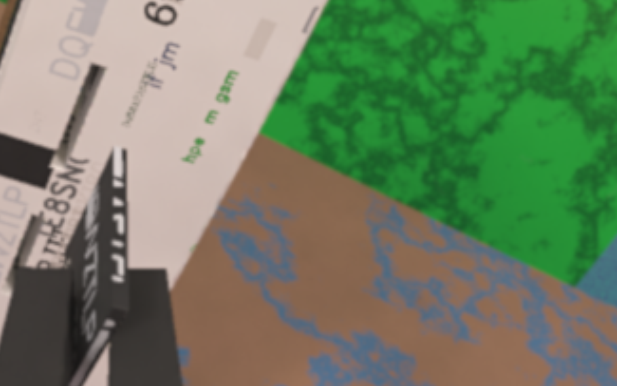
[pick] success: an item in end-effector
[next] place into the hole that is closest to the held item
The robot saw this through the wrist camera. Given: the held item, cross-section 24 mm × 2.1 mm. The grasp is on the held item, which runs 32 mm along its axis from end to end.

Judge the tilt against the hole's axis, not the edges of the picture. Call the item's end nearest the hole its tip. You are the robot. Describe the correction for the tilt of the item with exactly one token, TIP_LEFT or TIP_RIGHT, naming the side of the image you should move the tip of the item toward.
TIP_RIGHT
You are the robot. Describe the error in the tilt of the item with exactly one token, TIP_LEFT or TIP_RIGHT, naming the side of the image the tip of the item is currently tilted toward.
TIP_LEFT
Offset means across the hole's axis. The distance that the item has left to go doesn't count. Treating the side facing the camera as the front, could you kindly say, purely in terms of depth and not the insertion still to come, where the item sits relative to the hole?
In front of it
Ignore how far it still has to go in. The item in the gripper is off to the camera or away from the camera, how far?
To the camera, 4 mm.
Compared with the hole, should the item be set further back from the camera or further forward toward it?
Further back
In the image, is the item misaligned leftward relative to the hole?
No
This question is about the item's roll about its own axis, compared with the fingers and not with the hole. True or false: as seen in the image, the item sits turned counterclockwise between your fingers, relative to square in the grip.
False
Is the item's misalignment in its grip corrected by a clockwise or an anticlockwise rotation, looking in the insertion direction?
Anticlockwise
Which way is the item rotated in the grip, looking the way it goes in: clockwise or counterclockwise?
clockwise
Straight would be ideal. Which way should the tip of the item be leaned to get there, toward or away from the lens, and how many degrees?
Away from the lens, 2.1°
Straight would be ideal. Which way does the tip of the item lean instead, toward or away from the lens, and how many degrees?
Toward the lens, 2.1°
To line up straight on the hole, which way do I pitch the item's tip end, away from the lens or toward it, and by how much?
Away from the lens, 2.1°
